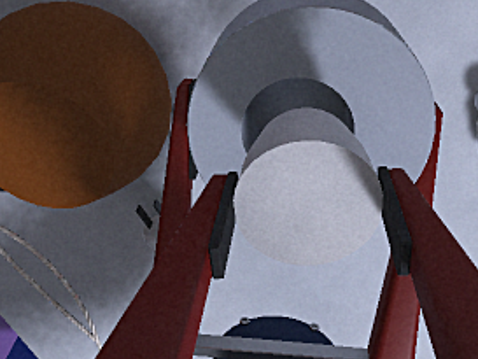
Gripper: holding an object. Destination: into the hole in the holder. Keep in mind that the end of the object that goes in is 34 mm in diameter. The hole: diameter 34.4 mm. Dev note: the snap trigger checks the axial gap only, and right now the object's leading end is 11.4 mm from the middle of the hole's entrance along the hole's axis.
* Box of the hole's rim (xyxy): [241, 77, 354, 183]
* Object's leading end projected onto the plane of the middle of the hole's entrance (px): (304, 137)
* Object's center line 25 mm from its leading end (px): (307, 202)
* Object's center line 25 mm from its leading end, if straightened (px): (306, 198)
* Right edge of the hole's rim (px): (354, 131)

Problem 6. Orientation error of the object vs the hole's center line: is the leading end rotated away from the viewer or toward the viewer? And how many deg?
Toward, 2.2°

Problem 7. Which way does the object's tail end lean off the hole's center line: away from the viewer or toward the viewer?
Away
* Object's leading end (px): (305, 154)
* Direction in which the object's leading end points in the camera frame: [0.03, -0.57, 0.82]
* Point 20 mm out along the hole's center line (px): (297, 163)
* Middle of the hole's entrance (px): (297, 133)
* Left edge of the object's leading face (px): (256, 155)
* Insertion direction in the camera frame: [0.04, -0.54, 0.84]
